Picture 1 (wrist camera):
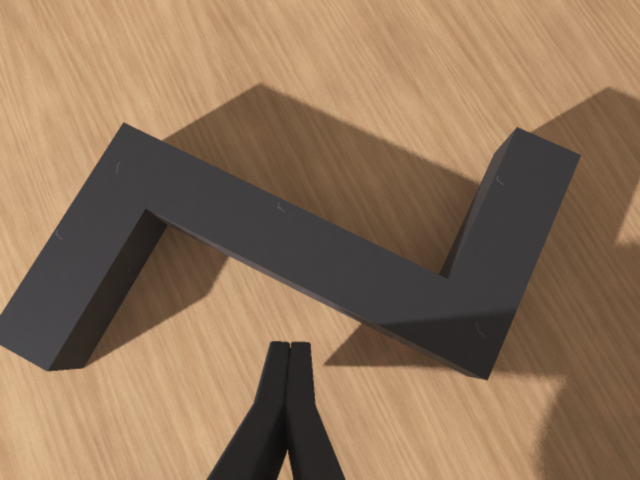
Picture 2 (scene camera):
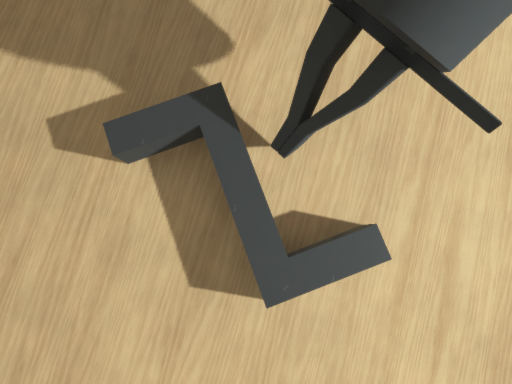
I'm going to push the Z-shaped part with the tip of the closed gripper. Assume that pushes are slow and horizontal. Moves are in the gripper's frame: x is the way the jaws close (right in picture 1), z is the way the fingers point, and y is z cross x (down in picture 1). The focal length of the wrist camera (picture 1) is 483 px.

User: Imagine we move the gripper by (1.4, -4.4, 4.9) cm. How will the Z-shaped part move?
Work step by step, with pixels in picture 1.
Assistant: The push goes from (291, 369) to (340, 157).
In picture 1, it goes mostly up.
The center of mass is at (296, 250). Projected to the push's height, it's at (294, 246).
The push's line passes right of the center of mass.
Pushing up, right of the center of mass, turns it counterclockwise.
Answer: It slides, and turns counterclockwise by about 30° (seen from above).
